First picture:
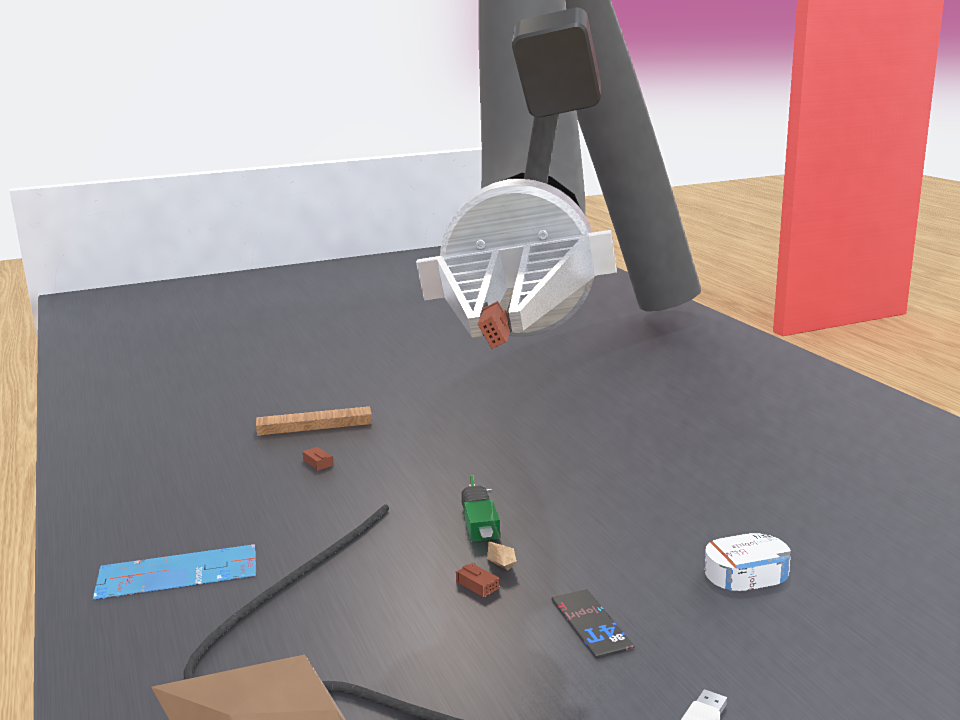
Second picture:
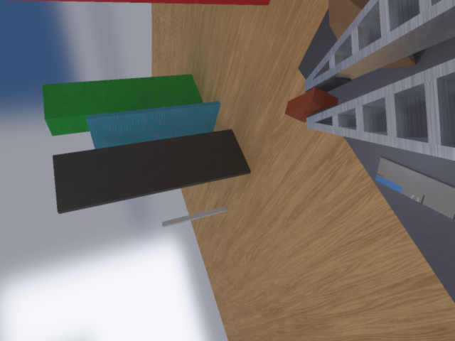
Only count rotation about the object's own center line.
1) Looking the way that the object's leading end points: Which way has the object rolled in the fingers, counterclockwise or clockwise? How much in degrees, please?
Clockwise, 19 deg
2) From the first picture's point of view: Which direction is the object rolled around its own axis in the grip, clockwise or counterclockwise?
Counterclockwise
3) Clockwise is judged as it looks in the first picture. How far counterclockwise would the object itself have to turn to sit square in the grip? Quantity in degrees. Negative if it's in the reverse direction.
-19
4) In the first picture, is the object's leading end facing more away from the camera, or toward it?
Toward
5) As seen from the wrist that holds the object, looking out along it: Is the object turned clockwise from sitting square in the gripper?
Yes
